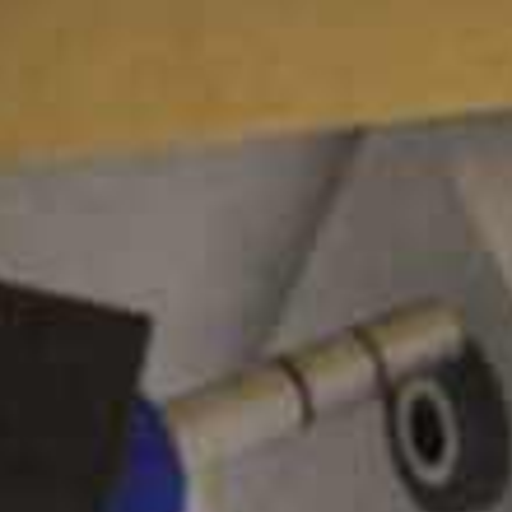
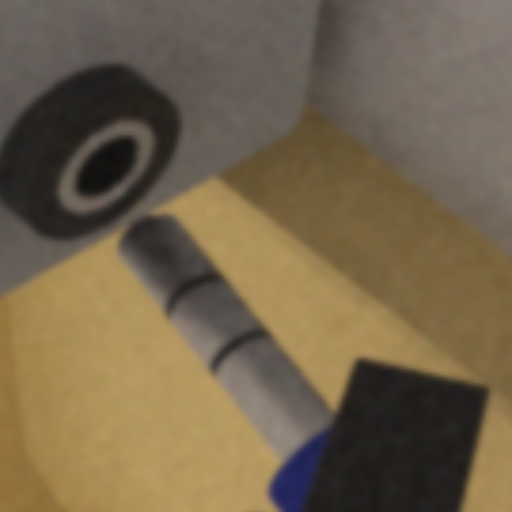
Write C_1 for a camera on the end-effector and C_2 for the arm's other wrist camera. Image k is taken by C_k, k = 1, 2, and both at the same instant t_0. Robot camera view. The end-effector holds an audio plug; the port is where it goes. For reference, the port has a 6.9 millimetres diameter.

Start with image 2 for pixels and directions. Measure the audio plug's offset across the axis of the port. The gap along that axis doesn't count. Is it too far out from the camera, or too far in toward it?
Too far out from the camera, 11.2 mm.
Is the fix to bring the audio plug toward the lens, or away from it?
Toward the lens, 11.2 mm.
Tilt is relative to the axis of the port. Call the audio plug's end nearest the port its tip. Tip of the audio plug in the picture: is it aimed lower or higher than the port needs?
higher
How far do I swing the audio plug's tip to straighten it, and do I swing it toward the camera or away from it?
7°, toward the camera
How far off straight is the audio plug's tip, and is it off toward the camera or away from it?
7°, away from the camera
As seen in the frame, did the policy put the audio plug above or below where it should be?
Below
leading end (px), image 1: x=445, y=328
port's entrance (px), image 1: x=426, y=430
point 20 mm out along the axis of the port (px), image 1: x=219, y=472
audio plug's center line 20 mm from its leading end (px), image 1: x=252, y=408
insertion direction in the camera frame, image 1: [0.84, -0.13, 0.53]
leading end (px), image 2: x=143, y=231
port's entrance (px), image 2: x=107, y=166
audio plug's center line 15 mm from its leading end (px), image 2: x=232, y=342
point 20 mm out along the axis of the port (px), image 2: x=277, y=305
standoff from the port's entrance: 0.6 mm
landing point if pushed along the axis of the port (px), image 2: x=138, y=227
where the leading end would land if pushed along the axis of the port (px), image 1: x=451, y=327
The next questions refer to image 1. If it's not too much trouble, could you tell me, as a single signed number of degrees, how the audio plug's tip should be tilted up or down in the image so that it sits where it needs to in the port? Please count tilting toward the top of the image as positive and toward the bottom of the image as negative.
-11°
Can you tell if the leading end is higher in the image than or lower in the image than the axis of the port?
higher
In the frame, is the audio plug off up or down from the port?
up
